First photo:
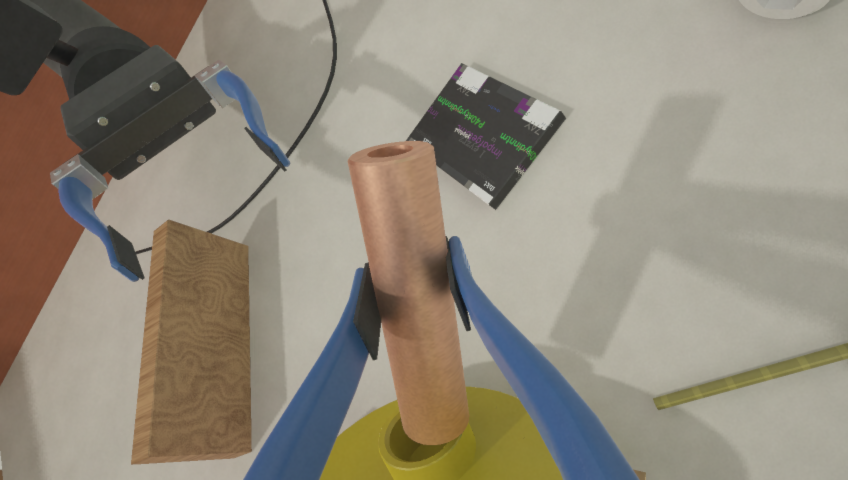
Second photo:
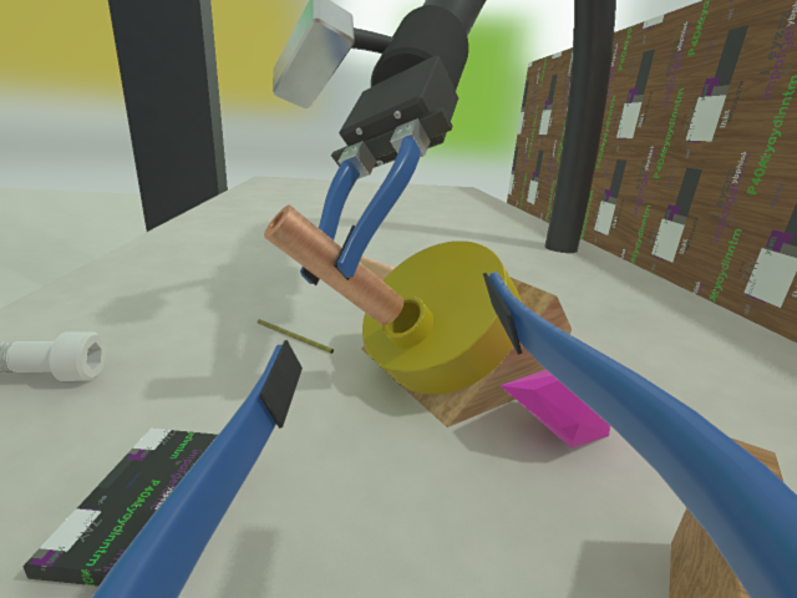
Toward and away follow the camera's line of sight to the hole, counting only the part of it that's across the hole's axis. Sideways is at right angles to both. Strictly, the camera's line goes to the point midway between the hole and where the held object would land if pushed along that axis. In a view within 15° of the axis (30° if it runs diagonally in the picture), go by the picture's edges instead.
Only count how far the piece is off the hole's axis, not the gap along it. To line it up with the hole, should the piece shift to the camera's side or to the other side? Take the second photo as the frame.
the camera's side
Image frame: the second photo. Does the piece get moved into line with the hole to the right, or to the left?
right
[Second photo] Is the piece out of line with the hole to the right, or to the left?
left
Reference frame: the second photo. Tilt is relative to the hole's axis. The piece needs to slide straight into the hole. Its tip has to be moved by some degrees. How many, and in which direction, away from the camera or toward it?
8.4 degrees, away from the camera.
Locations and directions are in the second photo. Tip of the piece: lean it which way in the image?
Left
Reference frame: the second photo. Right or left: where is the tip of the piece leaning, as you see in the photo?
right
